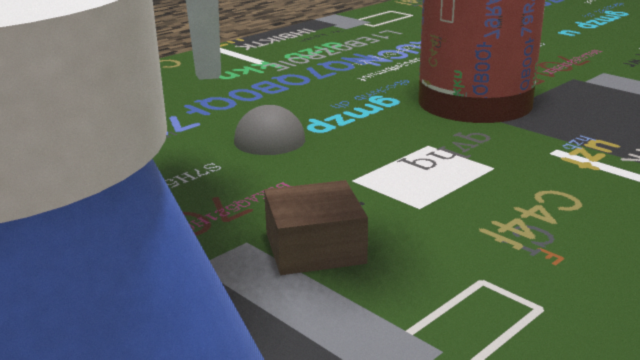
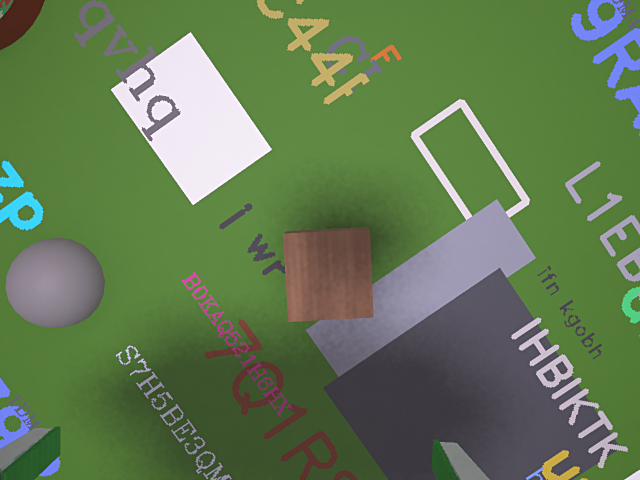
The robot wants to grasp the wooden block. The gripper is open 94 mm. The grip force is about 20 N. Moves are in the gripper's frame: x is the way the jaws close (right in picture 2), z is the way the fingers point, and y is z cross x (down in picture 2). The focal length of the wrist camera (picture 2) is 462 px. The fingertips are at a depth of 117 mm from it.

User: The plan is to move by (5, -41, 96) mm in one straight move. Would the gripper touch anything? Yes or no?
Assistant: Yes

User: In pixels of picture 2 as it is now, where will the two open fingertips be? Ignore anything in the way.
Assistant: (187, 247) and (394, 255)

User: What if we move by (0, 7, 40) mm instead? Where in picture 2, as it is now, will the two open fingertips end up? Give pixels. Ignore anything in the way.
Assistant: (125, 402) and (401, 412)

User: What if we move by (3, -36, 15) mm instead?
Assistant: (102, 288) and (437, 301)

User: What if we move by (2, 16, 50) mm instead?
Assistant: (141, 414) and (399, 423)

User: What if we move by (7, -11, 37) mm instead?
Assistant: (143, 353) and (426, 363)
